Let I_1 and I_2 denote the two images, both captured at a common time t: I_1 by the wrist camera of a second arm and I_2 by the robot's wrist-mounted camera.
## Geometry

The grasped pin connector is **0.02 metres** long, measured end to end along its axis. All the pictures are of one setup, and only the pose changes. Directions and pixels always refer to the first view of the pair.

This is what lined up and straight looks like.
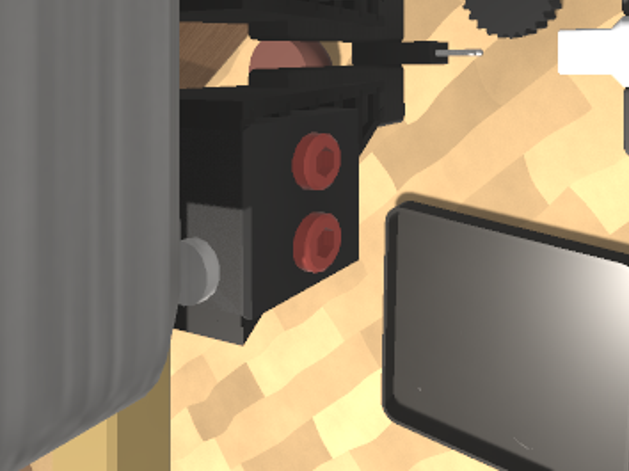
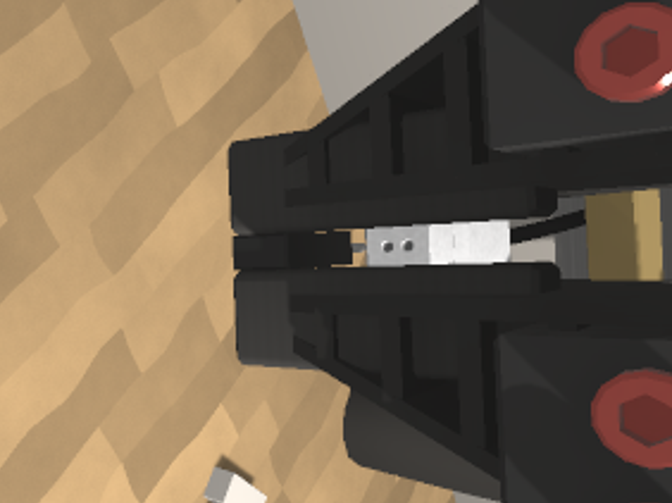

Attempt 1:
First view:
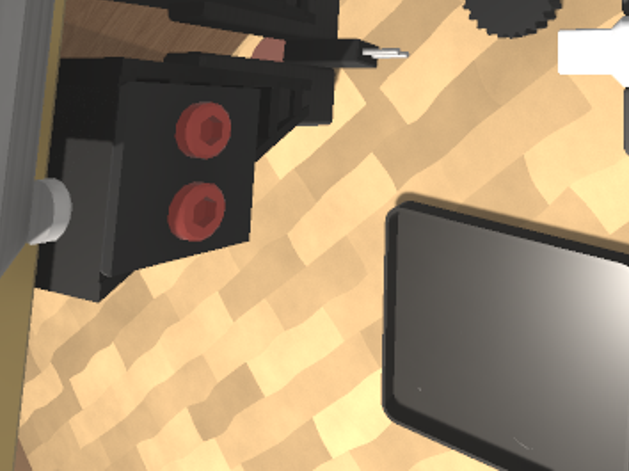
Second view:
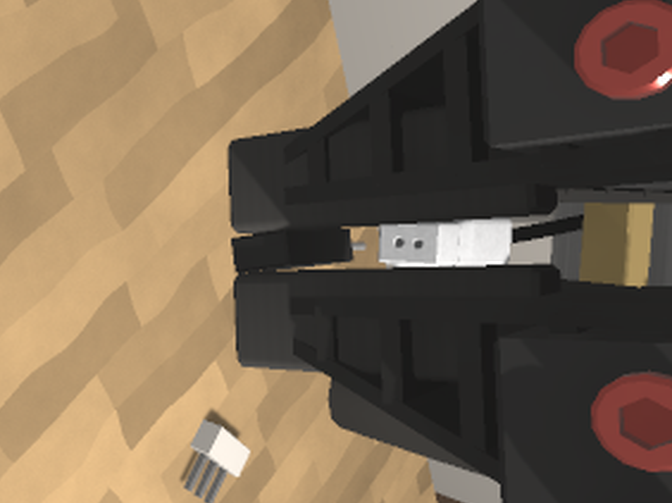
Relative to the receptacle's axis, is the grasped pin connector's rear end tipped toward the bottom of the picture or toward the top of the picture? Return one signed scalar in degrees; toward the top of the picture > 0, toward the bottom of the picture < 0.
0
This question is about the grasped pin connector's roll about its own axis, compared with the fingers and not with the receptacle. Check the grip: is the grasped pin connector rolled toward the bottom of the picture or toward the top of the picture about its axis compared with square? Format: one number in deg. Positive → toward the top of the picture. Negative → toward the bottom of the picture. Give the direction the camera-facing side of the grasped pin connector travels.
5
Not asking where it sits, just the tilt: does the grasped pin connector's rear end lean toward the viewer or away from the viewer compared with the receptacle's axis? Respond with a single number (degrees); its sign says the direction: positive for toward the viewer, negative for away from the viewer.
0
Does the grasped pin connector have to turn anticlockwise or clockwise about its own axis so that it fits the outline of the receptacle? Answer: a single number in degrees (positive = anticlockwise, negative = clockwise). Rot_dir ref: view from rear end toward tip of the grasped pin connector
-11
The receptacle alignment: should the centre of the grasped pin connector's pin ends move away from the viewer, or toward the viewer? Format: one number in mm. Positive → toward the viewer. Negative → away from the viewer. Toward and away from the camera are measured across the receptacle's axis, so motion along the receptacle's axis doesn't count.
-3
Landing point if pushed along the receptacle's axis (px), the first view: (559, 51)

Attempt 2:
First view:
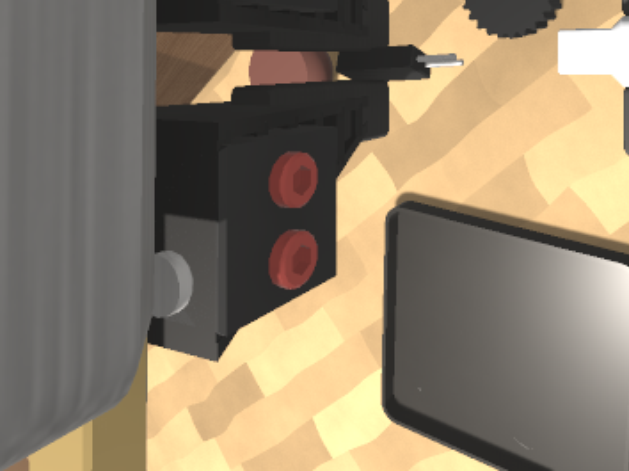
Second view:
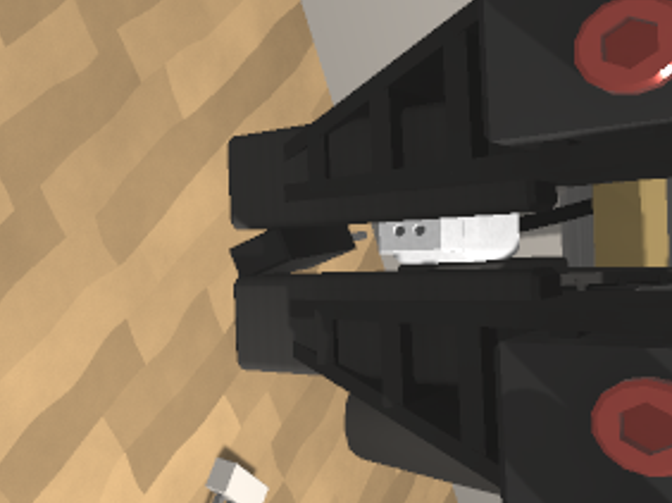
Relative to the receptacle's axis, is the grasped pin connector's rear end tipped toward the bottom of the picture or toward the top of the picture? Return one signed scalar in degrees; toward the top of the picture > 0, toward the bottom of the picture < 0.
-3
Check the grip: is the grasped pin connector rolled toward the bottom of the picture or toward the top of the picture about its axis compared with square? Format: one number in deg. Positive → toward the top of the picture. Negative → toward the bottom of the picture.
19
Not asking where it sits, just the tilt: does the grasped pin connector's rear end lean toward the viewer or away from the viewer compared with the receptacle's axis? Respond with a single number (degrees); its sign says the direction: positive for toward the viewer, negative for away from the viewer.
-1
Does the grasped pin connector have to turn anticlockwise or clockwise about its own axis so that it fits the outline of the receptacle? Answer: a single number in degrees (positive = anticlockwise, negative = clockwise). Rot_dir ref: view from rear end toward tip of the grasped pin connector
-20
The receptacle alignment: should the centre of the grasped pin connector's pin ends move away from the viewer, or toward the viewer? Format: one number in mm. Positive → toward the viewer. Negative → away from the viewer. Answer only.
0
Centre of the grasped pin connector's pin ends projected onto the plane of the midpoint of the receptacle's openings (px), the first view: (565, 59)

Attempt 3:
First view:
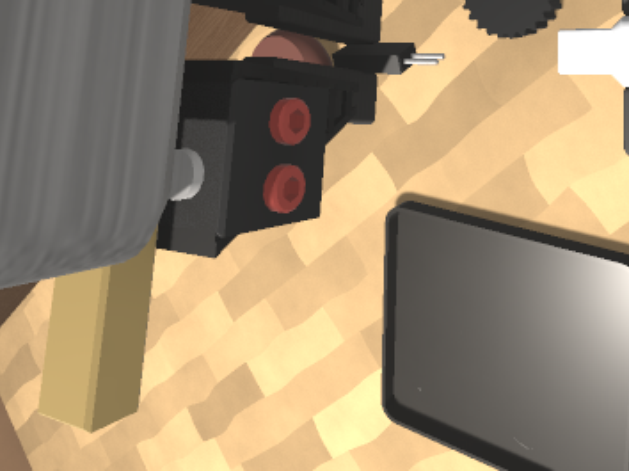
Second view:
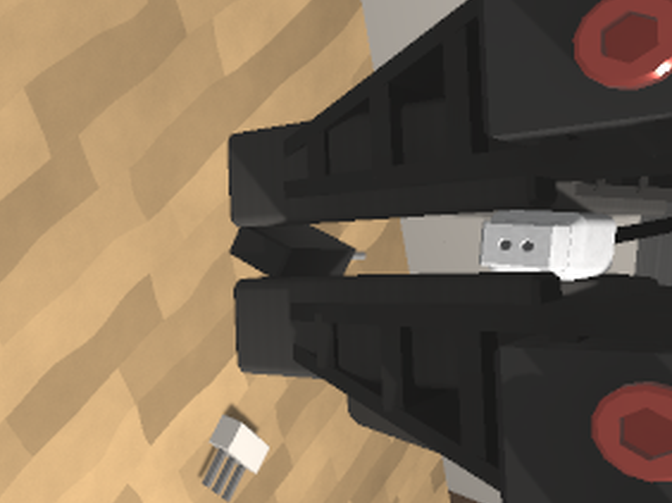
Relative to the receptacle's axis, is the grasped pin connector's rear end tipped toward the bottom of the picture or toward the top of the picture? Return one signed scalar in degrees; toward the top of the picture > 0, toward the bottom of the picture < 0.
1
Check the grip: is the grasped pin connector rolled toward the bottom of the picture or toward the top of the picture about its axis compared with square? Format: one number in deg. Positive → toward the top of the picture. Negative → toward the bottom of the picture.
-29
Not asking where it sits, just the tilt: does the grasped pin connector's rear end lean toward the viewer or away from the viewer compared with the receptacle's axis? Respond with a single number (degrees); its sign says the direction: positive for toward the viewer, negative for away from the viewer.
0
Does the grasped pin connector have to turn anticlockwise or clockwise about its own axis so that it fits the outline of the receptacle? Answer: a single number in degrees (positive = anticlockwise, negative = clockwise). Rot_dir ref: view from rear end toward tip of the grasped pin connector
22
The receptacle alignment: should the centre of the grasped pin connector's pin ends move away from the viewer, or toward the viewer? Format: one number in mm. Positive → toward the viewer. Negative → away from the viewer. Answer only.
10
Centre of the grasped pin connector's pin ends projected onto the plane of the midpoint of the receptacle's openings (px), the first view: (582, 58)
